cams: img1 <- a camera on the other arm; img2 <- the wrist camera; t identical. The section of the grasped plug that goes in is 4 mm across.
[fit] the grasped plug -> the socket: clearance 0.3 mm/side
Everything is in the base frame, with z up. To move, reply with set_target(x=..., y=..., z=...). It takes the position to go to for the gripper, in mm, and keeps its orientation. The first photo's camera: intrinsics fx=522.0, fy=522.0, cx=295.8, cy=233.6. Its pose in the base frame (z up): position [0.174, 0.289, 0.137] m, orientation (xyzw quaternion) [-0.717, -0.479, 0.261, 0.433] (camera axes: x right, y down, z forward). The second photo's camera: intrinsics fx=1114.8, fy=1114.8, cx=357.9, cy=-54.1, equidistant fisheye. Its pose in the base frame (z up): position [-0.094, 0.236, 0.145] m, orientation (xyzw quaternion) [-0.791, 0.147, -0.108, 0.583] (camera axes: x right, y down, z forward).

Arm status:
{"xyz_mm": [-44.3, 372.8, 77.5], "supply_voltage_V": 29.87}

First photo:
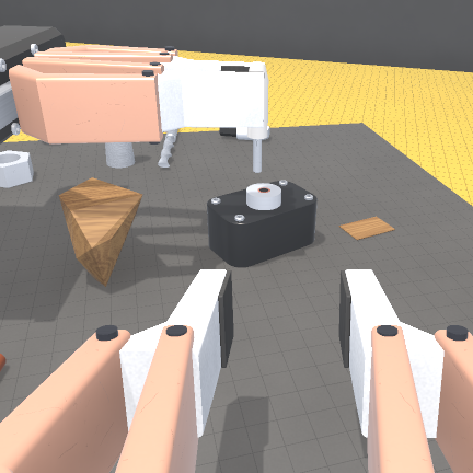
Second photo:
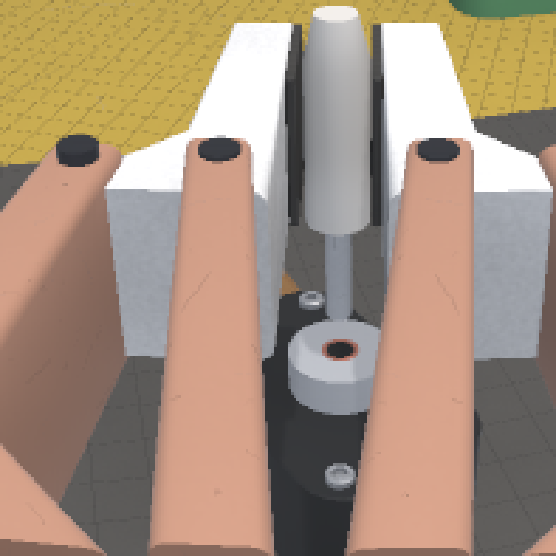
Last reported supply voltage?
29.87 V
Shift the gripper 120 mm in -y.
set_target(x=-44.3, y=252.8, z=77.5)
